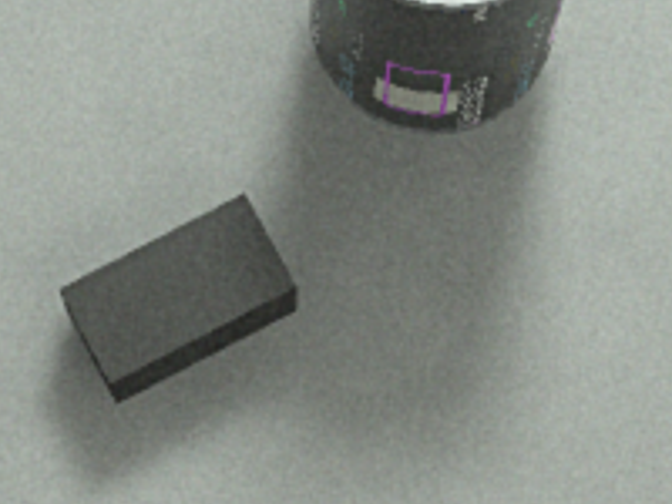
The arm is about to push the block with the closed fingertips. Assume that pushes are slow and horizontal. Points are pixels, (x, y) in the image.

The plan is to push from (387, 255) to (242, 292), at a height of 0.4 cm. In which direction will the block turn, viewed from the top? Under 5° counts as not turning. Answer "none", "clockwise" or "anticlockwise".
none
